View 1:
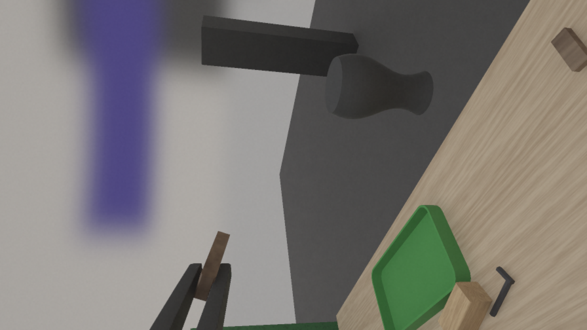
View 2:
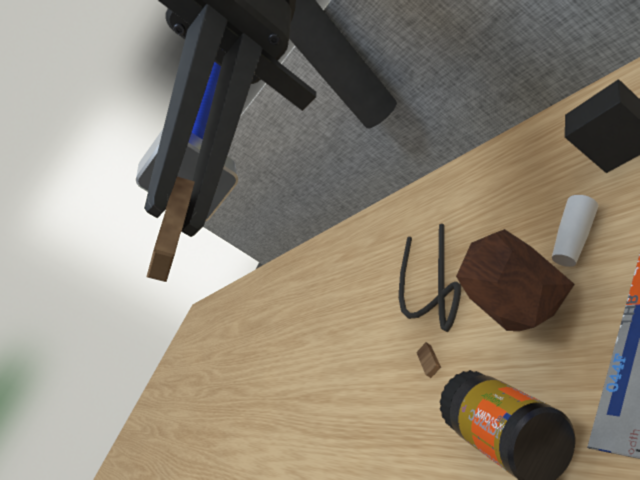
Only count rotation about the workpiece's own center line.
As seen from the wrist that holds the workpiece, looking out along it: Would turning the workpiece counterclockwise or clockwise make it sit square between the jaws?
Counterclockwise
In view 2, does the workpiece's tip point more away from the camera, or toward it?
Toward
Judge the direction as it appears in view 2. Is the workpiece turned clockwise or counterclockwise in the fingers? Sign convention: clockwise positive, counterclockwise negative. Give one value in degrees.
-20
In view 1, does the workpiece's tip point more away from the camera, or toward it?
Away
